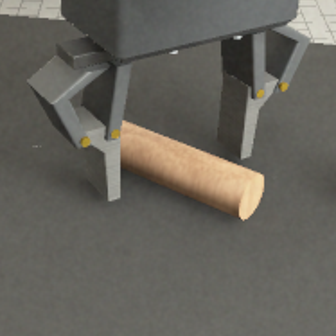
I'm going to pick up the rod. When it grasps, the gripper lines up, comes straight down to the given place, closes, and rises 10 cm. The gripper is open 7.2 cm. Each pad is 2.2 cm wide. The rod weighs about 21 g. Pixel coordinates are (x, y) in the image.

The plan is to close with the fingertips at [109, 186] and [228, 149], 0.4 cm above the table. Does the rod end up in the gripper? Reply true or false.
true
